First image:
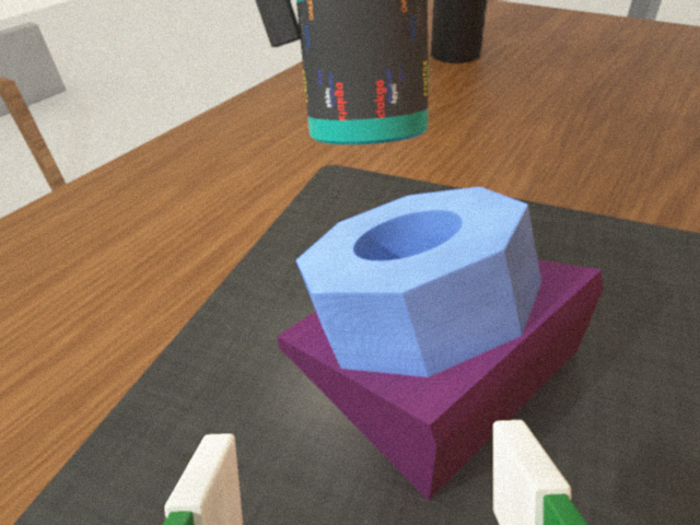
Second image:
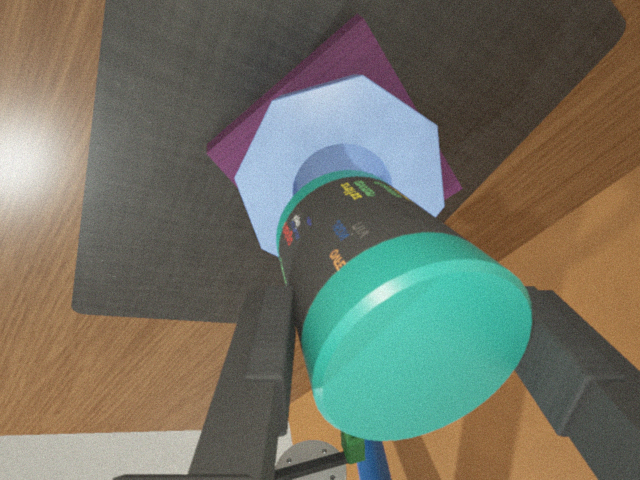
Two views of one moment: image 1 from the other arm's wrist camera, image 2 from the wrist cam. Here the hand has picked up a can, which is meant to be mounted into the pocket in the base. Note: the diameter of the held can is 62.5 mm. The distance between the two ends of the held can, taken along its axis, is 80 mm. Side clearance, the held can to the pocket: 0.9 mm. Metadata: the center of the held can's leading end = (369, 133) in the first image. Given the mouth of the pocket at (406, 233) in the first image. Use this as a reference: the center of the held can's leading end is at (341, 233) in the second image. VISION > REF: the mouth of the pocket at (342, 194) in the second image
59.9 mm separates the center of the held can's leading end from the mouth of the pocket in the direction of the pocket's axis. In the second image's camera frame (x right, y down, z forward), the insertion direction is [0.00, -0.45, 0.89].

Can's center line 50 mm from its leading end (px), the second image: (384, 297)
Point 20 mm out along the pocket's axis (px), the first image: (397, 201)
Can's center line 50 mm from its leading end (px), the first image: (363, 30)
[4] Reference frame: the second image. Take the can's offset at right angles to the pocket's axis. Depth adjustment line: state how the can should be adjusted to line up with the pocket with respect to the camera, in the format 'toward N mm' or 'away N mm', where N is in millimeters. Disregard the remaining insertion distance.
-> away 3 mm
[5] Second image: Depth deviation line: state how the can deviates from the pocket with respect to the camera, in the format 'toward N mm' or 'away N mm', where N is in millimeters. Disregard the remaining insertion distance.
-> toward 3 mm
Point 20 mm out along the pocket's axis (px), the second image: (344, 206)
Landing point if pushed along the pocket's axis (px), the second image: (335, 191)
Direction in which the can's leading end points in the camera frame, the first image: [0.07, 0.91, 0.40]
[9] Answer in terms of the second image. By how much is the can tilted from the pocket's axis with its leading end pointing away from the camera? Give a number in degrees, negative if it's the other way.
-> -2.6
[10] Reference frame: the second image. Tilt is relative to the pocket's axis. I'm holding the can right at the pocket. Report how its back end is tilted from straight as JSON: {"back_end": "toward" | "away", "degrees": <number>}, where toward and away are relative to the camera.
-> {"back_end": "away", "degrees": 2.6}
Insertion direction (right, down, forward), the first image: [0.30, 0.87, 0.39]
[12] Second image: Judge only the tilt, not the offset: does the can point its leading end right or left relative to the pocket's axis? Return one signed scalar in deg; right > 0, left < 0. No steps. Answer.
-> -13.2
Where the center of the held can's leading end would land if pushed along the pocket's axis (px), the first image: (398, 234)
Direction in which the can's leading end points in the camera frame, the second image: [-0.23, -0.44, 0.87]
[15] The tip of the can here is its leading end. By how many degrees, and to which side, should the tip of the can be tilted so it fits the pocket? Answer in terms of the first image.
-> 13.5° to the right
